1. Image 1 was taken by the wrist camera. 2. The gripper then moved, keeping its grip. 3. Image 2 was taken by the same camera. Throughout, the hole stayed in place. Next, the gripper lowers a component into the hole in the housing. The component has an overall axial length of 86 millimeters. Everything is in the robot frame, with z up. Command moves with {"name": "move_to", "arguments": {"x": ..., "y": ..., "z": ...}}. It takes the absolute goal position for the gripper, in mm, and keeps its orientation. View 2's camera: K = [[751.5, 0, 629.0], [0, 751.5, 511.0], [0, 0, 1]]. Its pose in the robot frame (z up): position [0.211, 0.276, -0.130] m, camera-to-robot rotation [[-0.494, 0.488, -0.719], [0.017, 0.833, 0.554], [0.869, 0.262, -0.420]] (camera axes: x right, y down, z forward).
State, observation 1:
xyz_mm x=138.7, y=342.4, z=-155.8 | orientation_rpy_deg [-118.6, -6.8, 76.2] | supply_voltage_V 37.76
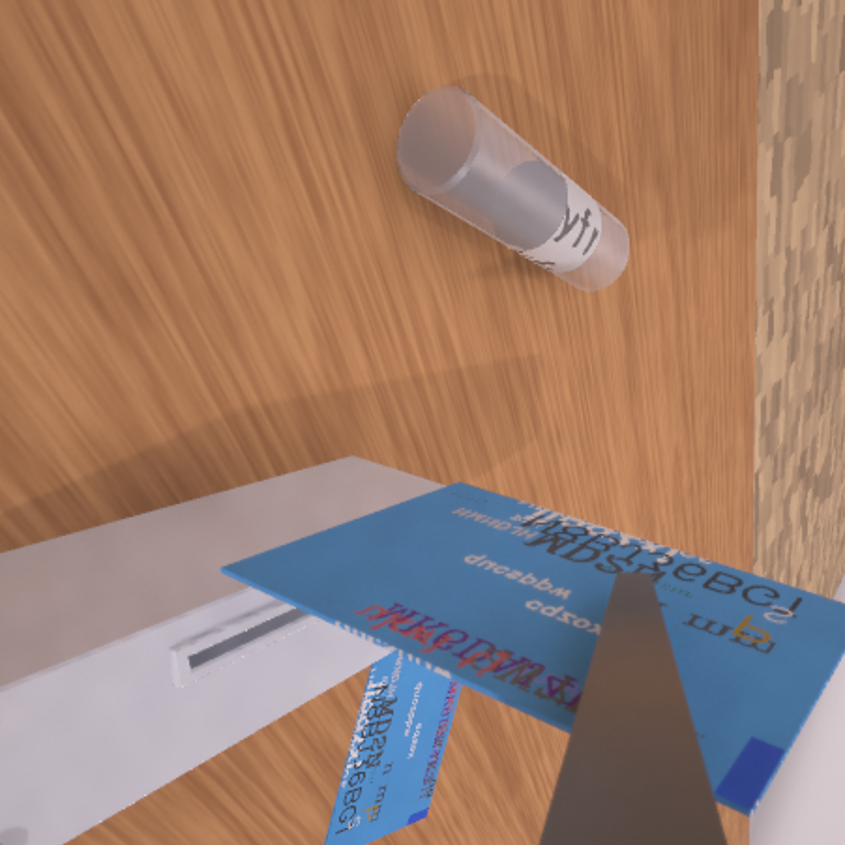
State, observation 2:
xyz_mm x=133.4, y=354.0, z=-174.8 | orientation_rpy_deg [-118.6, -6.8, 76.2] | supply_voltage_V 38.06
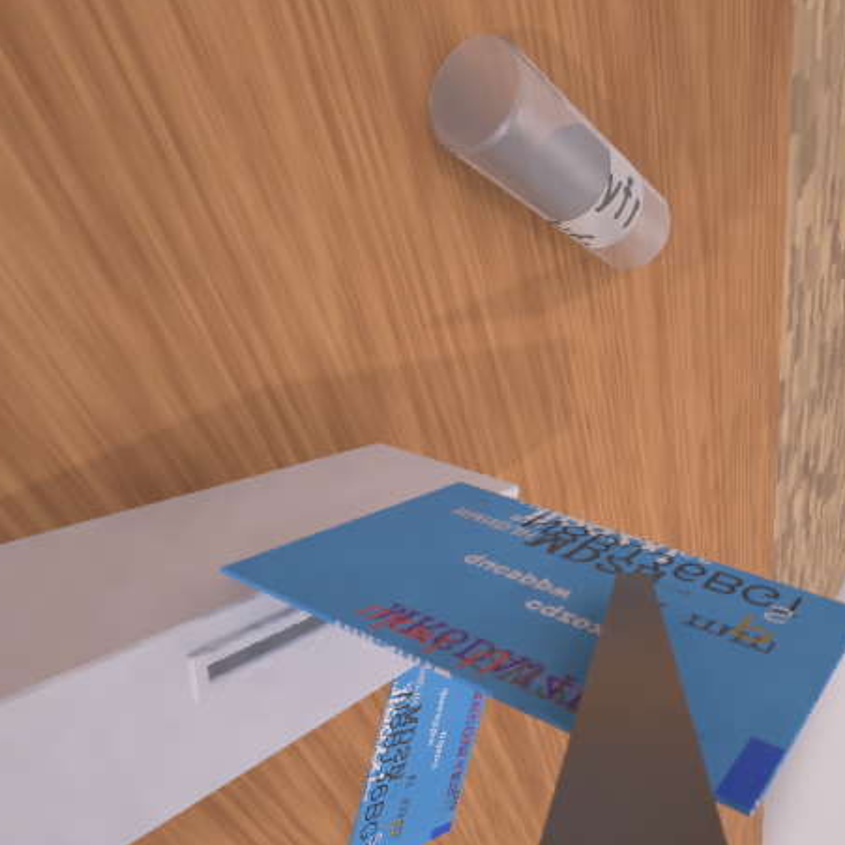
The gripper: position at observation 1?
x=138.7, y=342.4, z=-155.8
